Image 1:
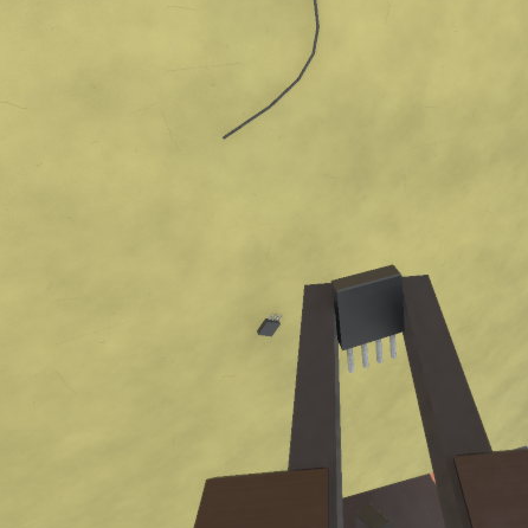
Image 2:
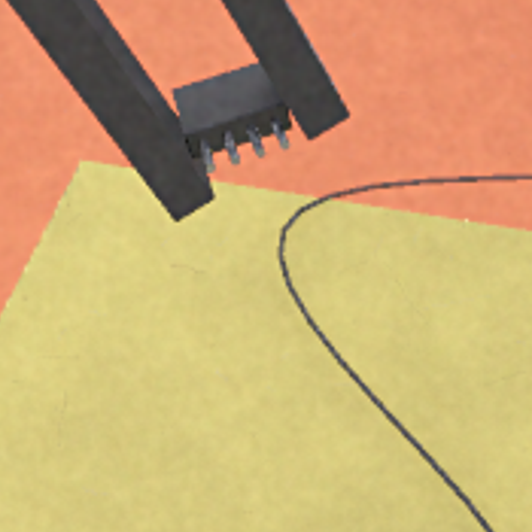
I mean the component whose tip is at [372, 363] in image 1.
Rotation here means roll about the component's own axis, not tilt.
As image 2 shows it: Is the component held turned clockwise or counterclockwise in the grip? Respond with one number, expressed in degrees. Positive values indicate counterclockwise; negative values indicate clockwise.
-16

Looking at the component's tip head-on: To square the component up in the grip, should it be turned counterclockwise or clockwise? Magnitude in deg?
16° counterclockwise
